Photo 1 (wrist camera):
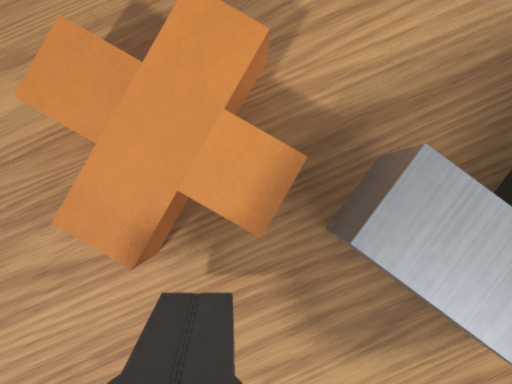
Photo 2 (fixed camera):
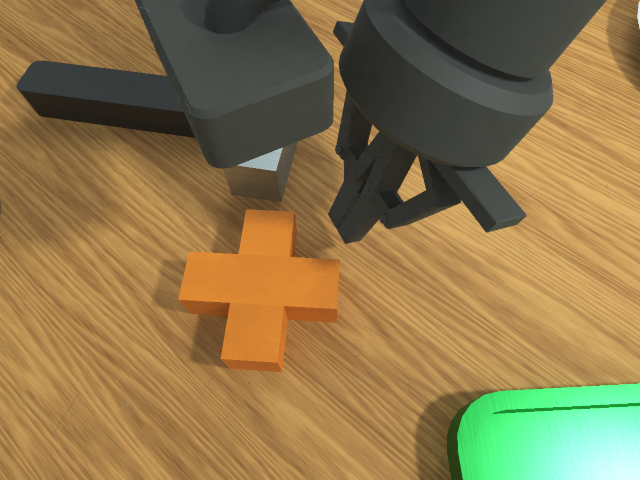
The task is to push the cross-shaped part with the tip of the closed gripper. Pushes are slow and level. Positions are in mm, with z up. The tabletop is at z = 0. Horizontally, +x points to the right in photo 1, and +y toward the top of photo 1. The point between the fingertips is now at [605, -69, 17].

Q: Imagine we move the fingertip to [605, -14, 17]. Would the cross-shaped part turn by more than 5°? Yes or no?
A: Yes

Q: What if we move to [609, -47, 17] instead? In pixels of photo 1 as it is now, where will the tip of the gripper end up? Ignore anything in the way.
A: [213, 231]

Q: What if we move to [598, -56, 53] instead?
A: [119, 309]
